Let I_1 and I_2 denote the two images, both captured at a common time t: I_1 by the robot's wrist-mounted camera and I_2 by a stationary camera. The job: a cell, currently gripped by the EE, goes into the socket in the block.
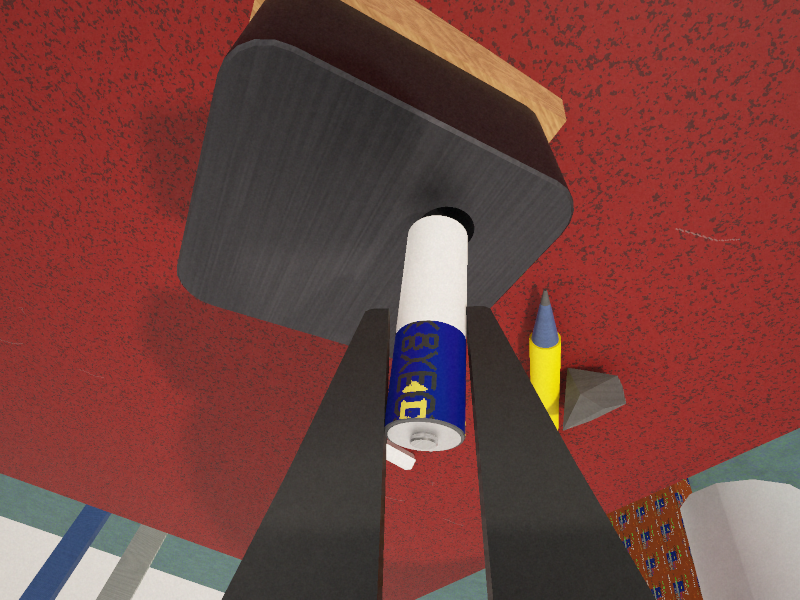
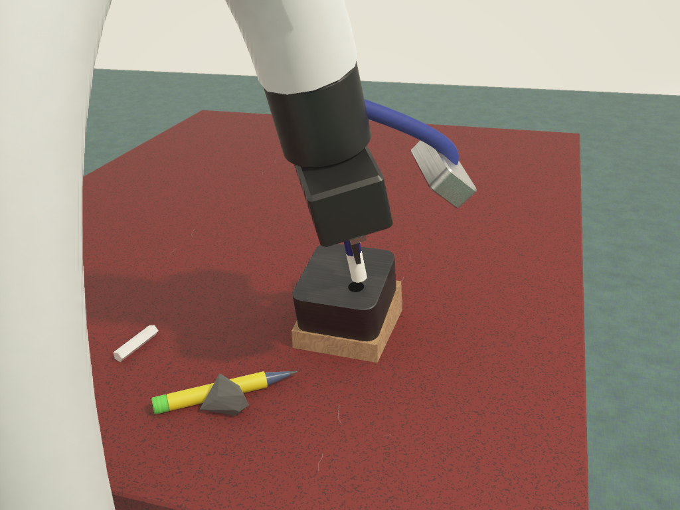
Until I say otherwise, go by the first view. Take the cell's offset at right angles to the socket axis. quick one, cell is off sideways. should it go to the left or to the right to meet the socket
to the right
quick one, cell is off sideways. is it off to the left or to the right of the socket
to the left
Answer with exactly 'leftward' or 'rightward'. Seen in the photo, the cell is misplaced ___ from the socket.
leftward
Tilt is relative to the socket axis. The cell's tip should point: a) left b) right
a
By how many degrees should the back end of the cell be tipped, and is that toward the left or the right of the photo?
6°, toward the right.
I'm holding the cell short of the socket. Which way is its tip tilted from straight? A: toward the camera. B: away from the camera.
A
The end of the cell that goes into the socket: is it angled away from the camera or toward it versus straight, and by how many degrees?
Toward the camera, 4°
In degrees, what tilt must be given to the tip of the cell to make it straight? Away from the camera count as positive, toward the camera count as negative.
+4°
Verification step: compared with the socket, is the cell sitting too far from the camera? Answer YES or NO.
NO
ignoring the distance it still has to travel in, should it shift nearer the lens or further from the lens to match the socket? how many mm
further from the lens, 4.4 mm
